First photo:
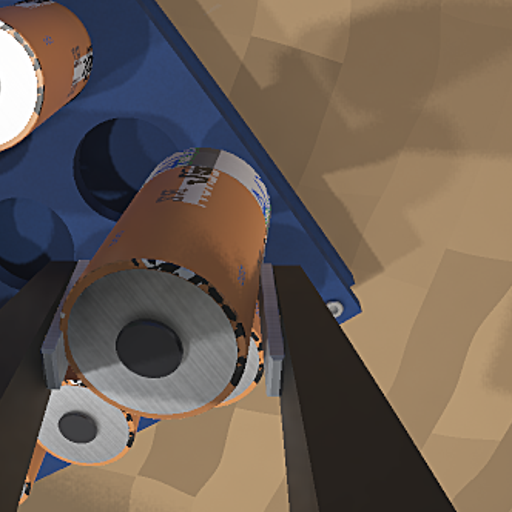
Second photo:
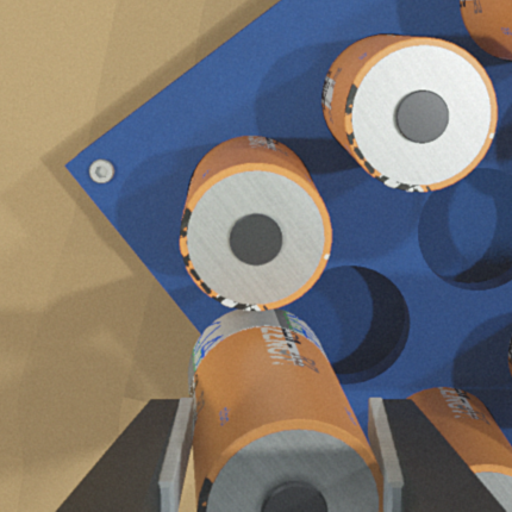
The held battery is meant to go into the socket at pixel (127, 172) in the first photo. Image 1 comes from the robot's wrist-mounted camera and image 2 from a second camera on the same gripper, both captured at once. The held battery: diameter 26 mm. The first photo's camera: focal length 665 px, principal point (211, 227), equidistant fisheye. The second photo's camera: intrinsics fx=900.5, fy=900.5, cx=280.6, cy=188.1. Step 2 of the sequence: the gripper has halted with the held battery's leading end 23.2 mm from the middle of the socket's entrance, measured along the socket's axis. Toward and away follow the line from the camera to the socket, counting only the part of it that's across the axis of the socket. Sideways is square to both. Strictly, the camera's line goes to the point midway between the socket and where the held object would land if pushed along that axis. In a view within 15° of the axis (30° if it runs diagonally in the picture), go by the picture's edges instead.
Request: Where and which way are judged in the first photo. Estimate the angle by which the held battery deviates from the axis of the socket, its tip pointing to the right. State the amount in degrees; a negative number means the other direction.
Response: 4

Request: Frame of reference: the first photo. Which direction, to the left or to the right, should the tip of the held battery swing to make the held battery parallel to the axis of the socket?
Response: left

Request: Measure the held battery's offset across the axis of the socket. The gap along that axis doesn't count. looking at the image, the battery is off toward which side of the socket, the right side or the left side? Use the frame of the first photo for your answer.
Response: the right side

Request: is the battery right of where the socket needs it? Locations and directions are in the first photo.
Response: yes

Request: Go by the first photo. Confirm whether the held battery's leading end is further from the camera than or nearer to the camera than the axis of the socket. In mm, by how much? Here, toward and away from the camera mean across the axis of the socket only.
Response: 8.1 mm nearer

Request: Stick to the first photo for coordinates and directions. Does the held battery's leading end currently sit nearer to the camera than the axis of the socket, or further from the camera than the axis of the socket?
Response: nearer

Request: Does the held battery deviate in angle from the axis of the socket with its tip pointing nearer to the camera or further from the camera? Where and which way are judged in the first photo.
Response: nearer

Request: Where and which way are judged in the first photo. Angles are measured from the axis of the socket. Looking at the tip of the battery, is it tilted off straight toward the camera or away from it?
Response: Toward
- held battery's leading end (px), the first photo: (205, 209)
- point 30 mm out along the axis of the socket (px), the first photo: (98, 221)
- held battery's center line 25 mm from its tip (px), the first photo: (183, 264)
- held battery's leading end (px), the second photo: (256, 371)
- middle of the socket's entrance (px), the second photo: (348, 325)
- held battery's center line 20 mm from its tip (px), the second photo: (268, 416)
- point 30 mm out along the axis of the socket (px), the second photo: (369, 379)
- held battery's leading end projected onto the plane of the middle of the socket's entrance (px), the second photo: (253, 330)
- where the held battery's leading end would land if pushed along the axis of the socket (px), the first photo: (213, 172)
